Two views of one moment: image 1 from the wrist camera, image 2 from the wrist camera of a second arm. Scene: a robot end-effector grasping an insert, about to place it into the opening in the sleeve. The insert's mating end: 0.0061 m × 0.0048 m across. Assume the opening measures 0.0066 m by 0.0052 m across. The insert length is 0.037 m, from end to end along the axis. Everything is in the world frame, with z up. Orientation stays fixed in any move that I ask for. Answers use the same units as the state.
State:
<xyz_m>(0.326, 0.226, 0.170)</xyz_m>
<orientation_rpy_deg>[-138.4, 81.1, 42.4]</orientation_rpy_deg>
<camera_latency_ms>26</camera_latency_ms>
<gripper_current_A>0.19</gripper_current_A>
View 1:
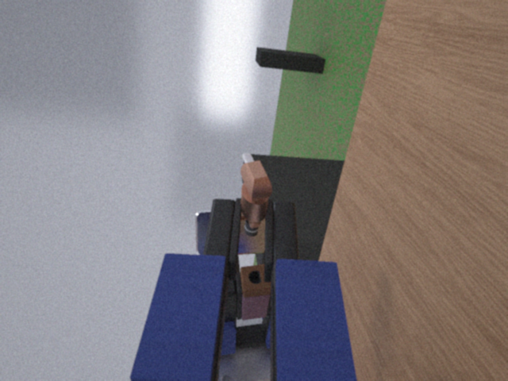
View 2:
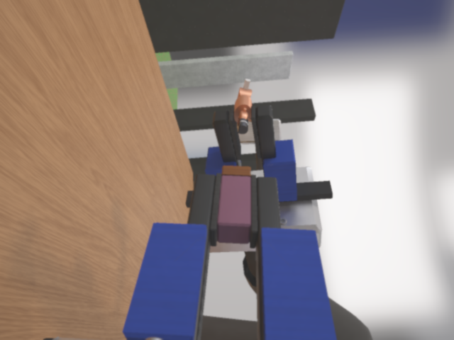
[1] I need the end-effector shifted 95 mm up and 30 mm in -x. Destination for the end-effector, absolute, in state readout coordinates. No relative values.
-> (0.296, 0.226, 0.265)
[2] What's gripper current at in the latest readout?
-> 0.19 A
